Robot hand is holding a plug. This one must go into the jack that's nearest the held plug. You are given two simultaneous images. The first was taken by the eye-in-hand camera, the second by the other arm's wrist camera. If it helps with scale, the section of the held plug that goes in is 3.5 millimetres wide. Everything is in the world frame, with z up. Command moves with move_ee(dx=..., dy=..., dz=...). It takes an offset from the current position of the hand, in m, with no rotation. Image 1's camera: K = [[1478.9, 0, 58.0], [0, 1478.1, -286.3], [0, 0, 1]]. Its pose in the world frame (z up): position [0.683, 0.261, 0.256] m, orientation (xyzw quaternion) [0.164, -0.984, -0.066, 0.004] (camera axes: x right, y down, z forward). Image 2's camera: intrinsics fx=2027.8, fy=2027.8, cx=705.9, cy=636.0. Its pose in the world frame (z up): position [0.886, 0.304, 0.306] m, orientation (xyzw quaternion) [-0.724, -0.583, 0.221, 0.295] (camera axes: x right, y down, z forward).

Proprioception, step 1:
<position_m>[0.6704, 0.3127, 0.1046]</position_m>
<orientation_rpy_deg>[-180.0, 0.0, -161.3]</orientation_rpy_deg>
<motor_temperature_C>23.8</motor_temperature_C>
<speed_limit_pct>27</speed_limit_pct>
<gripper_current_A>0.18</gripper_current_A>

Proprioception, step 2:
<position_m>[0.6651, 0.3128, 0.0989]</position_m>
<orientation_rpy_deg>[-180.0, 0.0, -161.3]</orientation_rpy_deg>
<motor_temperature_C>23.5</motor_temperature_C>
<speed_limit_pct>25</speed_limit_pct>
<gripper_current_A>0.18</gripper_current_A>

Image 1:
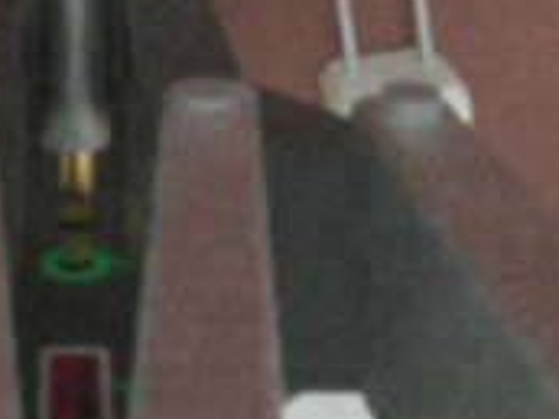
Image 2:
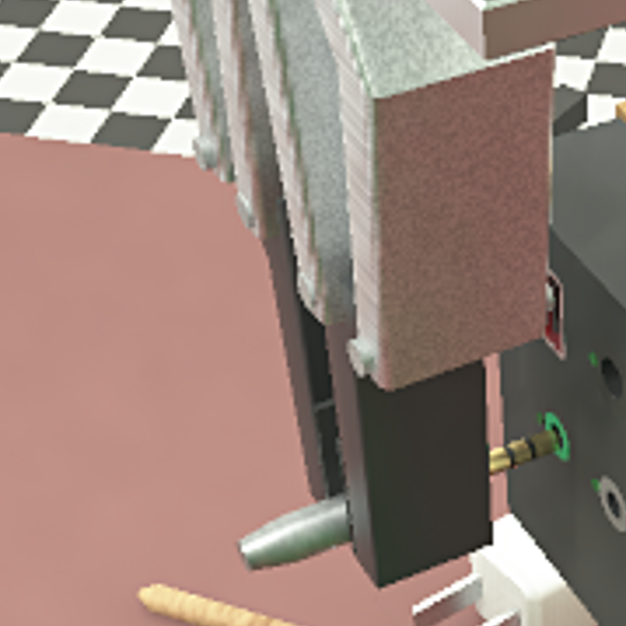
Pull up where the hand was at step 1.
[0.6704, 0.3127, 0.1046]
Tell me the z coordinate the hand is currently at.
0.0989 m
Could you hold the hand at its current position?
move_ee(dx=0.0000, dy=0.0000, dz=0.0000)
